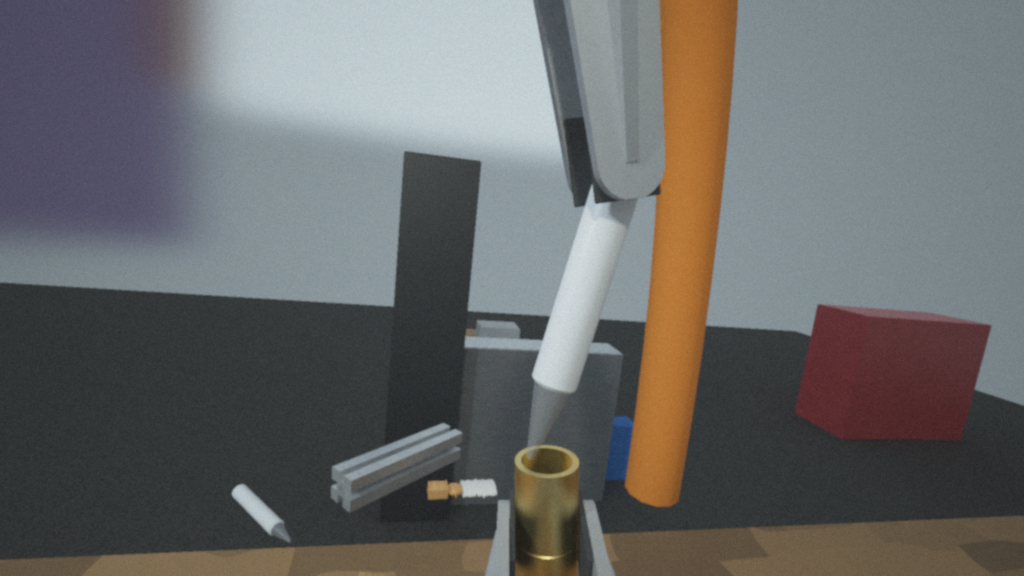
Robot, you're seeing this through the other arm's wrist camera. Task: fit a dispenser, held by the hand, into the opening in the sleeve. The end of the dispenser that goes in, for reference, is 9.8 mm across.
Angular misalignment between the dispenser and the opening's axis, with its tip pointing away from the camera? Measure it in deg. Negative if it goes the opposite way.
-3

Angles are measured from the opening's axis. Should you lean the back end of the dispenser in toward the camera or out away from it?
toward

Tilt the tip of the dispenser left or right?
Right

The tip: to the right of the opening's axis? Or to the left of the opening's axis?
Left

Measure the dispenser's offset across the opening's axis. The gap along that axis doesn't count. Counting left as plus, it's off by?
4.4 mm
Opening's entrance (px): (546, 460)
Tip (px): (530, 457)
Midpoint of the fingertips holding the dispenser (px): (615, 201)
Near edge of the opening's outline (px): (547, 474)
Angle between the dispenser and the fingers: 25°
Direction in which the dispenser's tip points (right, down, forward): [-0.29, 0.95, 0.11]
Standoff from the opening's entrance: 1.3 mm
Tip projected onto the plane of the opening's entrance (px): (530, 462)
